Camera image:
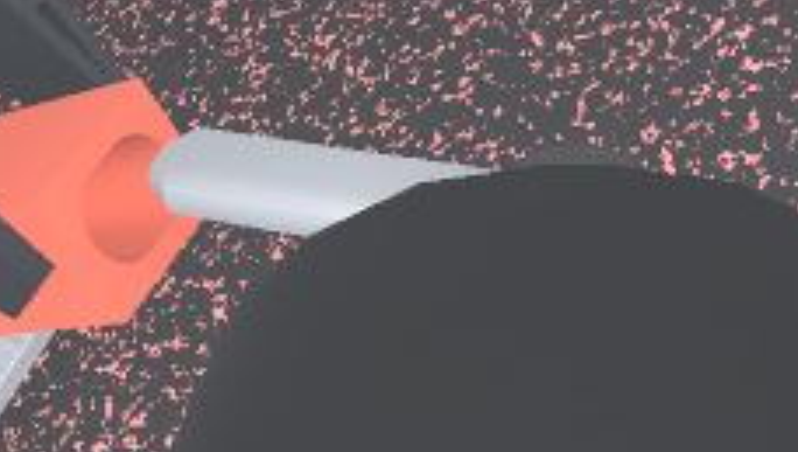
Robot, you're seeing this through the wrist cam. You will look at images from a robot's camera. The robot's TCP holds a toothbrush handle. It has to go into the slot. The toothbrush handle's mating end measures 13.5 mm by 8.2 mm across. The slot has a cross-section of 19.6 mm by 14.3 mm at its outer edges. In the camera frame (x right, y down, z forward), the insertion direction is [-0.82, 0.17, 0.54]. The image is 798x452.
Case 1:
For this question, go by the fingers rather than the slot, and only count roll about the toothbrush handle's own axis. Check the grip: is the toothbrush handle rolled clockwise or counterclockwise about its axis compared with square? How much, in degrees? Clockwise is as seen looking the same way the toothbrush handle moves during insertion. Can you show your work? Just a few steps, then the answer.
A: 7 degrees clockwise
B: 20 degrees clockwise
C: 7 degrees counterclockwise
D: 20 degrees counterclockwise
Across its leading end, its midline runs from [150, 185] to [179, 147]
Square in the fingers, that would run from [148, 176] to [180, 156]
So it's rolled about 20° counterclockwise
Final answer: D
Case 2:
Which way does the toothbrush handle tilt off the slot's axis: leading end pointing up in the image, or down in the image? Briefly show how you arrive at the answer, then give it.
Leading end at [164, 166]
30 mm back along its center line: [359, 197]
If it were straight, that would be at [324, 133]
The difference has a component of 70.4 px down in the image
At about 7.98 px/mm, that's 70.4 / 7.98 = 8.8 mm
Its rear end leans asin(8.8 / 30) = 17° that way, so its leading end points up in the image
Final answer: up
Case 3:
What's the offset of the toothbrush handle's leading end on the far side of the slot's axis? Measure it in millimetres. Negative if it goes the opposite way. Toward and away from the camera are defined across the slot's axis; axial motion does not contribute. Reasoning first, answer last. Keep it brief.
Leading end at [164, 166], slot at [132, 198]
Gap along the axis ≈ 4.3 mm
Pushed straight in, it lands at [144, 170]
Its miss has a component of 17.4 px away from the camera
Scale that way ≈ 5.43 px/mm
Offset = 17.4 / 5.43 = 3.2 mm
Final answer: 3.2
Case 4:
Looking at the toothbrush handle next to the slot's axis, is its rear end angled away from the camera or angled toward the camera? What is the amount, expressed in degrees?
away, 13 degrees
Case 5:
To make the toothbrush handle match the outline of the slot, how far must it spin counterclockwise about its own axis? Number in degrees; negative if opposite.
0
